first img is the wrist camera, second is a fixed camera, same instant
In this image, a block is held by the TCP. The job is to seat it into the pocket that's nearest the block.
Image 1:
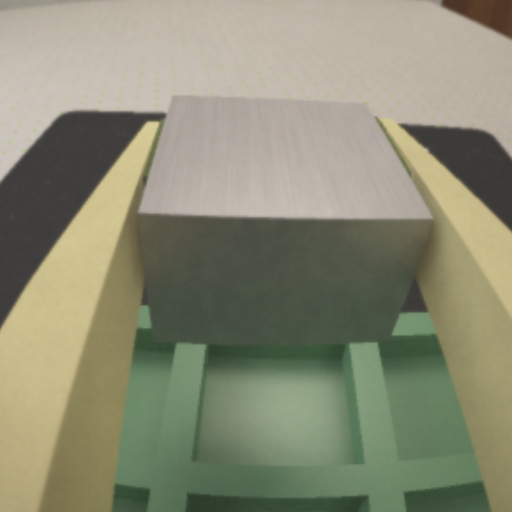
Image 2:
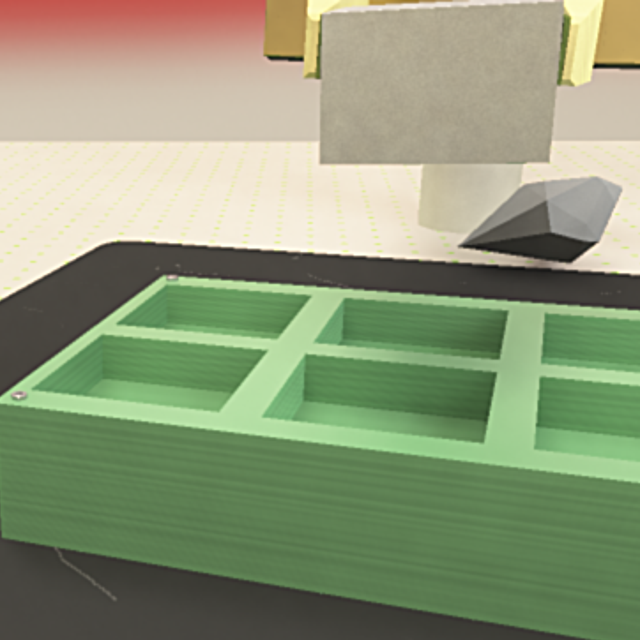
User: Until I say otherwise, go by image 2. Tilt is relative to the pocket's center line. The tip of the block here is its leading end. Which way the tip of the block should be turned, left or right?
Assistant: It should be turned to the left.
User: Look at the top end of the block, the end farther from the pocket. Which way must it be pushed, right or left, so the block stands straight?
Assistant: Right
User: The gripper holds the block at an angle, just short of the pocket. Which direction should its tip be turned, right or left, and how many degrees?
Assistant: Left, 1.9 degrees
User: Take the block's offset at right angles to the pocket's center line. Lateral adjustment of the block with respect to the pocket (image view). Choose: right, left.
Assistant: Left
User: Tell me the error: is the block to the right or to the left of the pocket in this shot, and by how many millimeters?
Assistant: To the right, 7.6 millimeters
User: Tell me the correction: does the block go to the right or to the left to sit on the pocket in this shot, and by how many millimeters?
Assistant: To the left, 7.6 millimeters
